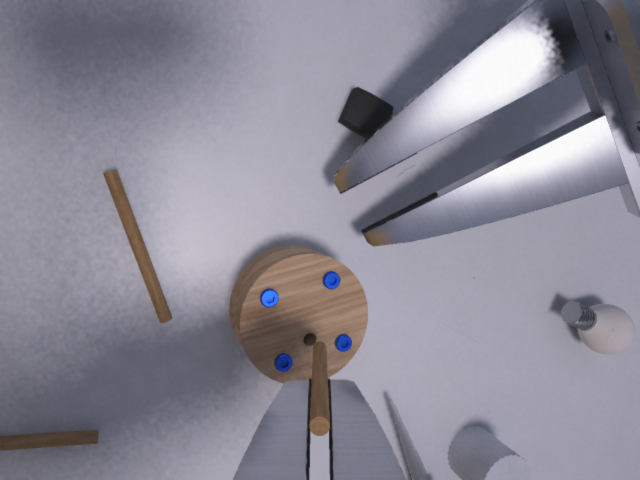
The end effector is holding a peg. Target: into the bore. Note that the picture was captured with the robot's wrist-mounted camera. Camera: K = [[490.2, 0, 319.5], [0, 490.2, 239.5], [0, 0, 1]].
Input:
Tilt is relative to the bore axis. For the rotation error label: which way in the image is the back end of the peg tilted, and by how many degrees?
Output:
Left, 19°

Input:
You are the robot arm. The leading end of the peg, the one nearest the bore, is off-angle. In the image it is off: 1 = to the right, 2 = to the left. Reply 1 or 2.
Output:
1

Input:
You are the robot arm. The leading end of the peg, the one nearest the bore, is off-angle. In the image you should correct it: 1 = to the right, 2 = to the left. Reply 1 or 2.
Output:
2
